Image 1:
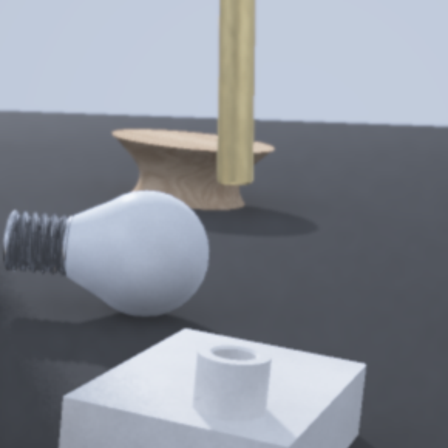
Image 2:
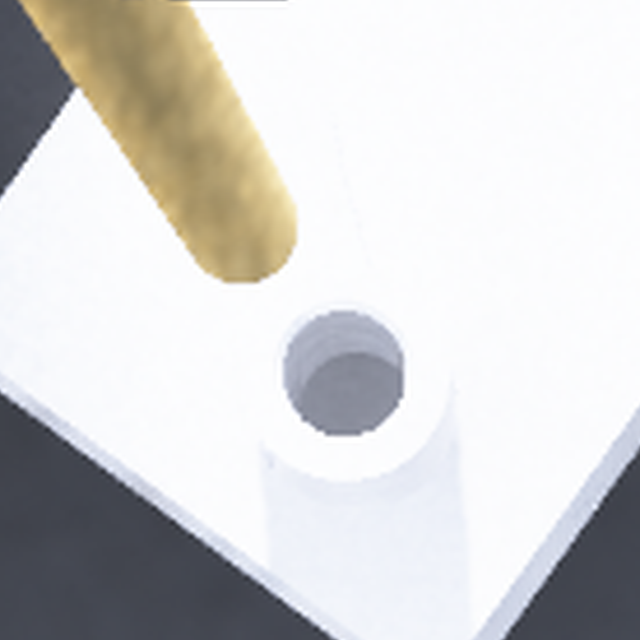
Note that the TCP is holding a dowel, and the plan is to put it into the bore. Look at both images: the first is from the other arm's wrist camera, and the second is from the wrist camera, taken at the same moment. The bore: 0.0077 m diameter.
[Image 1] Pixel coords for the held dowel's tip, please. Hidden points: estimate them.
(235, 183)
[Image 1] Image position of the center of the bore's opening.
(234, 352)
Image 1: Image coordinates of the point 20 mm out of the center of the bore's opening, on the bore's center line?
(246, 239)
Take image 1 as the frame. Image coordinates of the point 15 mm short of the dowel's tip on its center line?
(236, 94)
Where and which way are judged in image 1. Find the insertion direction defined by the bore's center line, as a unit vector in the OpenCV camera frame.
[-0.10, 0.99, 0.11]
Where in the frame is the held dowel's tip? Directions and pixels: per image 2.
(243, 228)
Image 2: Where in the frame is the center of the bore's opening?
(343, 372)
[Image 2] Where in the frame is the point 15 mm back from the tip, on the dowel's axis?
(182, 126)
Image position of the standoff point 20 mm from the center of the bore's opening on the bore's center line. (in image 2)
(314, 289)
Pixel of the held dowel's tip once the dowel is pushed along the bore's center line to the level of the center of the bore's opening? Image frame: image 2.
(297, 360)
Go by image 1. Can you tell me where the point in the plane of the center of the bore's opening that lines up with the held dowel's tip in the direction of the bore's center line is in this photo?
(217, 351)
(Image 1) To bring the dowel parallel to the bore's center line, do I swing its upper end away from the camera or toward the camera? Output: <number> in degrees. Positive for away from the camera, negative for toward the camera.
-1
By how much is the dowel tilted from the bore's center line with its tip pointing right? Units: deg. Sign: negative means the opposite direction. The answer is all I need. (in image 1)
+5
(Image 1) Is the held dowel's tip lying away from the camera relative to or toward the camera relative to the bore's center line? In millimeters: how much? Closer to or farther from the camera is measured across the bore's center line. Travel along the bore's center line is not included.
0.2 mm toward
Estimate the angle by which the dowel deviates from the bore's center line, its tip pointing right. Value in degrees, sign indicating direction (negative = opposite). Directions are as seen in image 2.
+4
